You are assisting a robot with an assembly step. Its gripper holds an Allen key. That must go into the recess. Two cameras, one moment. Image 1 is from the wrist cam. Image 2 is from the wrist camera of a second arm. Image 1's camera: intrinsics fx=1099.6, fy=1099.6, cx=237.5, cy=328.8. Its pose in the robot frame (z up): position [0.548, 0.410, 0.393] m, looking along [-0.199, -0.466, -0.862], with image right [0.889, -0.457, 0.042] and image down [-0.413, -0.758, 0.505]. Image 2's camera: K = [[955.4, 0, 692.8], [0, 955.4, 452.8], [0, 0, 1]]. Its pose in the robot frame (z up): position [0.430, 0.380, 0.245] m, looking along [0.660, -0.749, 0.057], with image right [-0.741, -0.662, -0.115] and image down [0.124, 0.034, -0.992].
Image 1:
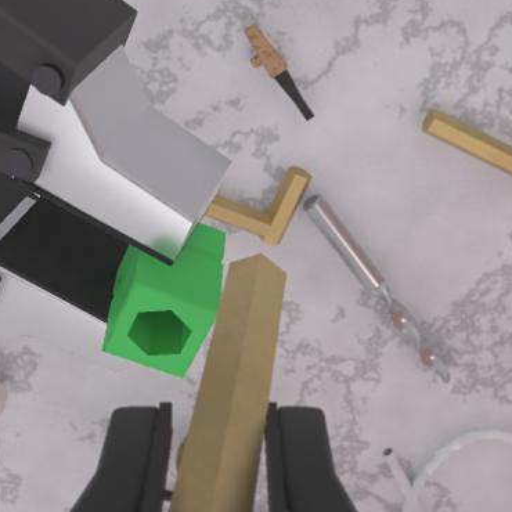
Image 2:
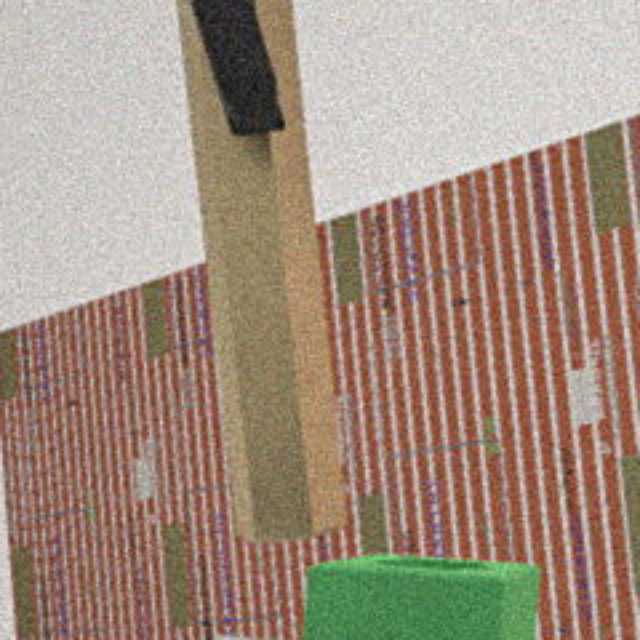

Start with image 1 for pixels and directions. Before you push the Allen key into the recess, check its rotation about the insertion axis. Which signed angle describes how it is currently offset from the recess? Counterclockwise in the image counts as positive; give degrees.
+15°

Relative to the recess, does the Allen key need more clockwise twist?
Yes.

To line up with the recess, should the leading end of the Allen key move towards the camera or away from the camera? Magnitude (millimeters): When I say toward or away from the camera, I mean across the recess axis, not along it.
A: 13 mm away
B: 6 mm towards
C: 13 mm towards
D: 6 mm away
A

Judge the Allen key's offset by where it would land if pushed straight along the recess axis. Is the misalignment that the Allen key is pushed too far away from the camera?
No

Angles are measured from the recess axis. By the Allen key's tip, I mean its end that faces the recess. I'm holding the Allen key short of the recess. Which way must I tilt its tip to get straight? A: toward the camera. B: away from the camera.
A

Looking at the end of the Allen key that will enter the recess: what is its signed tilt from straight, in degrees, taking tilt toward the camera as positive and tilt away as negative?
-10°

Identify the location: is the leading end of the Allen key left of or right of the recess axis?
Right

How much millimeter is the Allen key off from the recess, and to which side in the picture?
14 mm to the right
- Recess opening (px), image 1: [159, 333]
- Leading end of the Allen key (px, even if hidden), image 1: [256, 280]
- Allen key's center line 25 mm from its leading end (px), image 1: [239, 367]
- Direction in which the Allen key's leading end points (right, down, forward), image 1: [0.10, -0.49, 0.86]
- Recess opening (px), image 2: [434, 564]
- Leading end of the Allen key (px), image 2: [293, 534]
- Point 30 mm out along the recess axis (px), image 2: [460, 220]
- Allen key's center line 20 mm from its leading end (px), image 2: [270, 326]
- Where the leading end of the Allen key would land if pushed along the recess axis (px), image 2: [292, 545]
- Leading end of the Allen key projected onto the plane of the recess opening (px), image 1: [256, 276]

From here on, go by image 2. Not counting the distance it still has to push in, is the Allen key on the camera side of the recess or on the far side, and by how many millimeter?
On the far side, 15 mm.

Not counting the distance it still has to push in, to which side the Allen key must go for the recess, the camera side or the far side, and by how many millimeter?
To the camera side, 15 mm.
